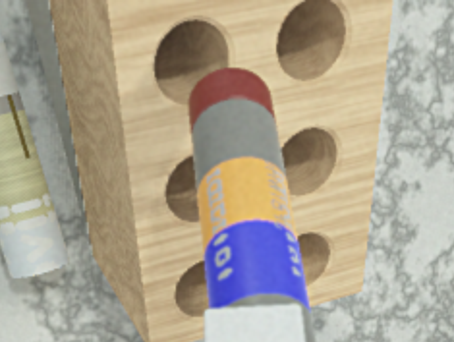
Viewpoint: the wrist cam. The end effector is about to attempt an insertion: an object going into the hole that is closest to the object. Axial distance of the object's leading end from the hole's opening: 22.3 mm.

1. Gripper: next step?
Tilt the object's tail end 18° right and 14° up in the image, pivoting on its leading end. Shift the object 1.4 mm right and 0.9 mm down in the image. Then slide it straight in.

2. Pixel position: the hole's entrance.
(194, 65)

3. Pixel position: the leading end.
(229, 102)

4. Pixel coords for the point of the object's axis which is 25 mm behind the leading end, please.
(242, 191)

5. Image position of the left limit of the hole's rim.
(155, 72)

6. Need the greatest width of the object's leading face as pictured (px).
74

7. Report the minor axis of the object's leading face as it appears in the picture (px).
64

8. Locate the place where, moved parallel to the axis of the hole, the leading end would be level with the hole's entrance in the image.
(187, 62)
